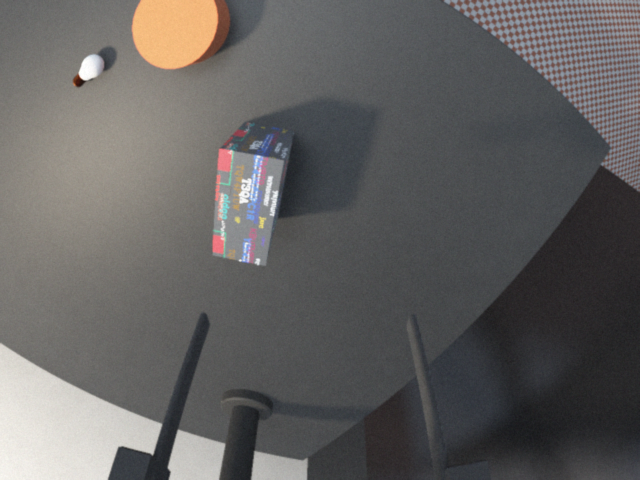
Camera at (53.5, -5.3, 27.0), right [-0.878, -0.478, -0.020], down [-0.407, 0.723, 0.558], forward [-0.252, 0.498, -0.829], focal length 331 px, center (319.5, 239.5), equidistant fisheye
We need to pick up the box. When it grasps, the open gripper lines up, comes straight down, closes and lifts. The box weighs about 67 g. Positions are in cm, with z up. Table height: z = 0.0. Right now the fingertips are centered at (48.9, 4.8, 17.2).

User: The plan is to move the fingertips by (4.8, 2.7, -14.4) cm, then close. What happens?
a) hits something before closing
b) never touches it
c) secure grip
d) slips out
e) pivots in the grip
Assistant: c

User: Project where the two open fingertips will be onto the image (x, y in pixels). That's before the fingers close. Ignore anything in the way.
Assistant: (198, 188) and (304, 185)

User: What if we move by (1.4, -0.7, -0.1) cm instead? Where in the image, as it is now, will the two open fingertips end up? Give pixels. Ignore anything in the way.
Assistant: (185, 295) and (392, 298)

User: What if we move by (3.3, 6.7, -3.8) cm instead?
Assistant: (154, 315) and (286, 322)
